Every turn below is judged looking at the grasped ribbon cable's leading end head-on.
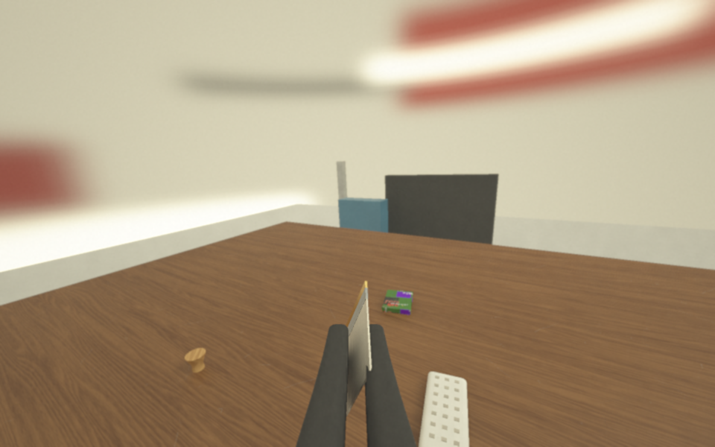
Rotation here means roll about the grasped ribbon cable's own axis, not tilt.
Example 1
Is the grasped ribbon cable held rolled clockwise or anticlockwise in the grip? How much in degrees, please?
Anticlockwise, 18.8°
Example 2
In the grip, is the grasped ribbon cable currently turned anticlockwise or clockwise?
Anticlockwise
